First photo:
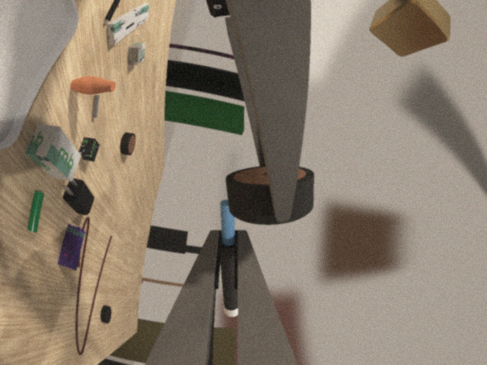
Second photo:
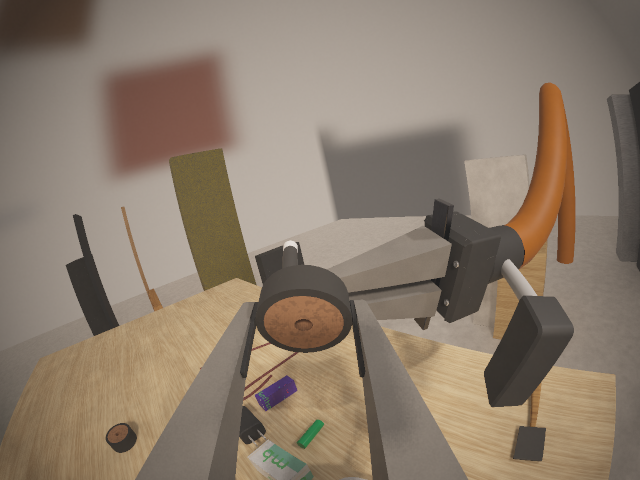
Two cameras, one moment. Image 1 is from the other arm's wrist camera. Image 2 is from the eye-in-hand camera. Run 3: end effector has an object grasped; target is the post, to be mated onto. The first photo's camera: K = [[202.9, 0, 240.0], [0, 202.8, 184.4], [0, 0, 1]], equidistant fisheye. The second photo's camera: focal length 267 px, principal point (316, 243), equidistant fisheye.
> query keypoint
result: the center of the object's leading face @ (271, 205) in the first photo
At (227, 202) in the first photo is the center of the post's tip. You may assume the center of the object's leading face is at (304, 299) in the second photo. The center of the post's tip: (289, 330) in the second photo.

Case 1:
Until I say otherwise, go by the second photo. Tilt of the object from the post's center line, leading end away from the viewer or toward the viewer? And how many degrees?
5° toward
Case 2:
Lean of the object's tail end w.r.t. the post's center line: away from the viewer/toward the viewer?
Away
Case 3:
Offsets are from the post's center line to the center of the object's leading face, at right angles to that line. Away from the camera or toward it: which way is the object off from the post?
toward
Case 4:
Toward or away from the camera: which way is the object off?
Toward the camera
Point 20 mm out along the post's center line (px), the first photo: (226, 169)
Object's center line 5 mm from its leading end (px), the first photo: (270, 197)
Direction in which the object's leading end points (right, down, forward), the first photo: [0.09, 0.96, 0.28]
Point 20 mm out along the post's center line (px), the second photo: (288, 356)
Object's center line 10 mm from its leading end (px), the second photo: (303, 313)
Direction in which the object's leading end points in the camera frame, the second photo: [-0.01, -0.52, 0.85]
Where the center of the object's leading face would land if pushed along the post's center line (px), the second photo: (304, 296)
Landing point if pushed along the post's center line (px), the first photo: (270, 210)
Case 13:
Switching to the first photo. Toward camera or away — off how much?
9.1 mm toward the camera.
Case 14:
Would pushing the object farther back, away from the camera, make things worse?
No
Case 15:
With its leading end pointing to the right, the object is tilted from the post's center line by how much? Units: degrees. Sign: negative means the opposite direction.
5
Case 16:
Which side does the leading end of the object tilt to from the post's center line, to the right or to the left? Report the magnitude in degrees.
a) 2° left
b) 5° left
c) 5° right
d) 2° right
c
